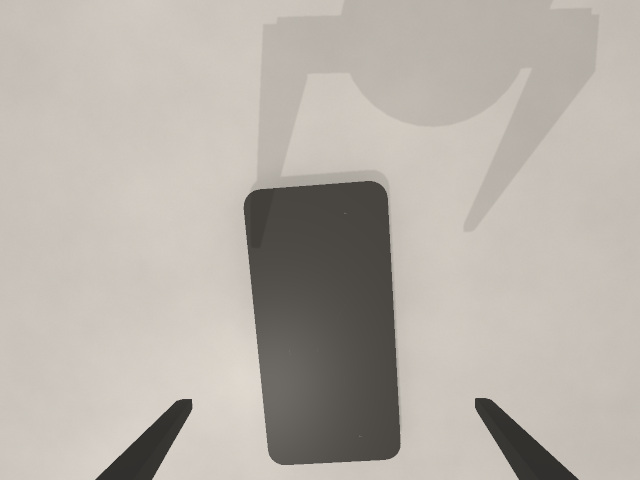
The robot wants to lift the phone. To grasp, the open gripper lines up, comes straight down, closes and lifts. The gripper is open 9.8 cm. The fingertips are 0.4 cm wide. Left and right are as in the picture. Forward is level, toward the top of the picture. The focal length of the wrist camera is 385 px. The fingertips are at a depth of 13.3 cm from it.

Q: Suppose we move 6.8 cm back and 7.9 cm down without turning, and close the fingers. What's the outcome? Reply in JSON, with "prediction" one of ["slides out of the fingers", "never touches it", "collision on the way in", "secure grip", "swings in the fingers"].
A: {"prediction": "secure grip"}
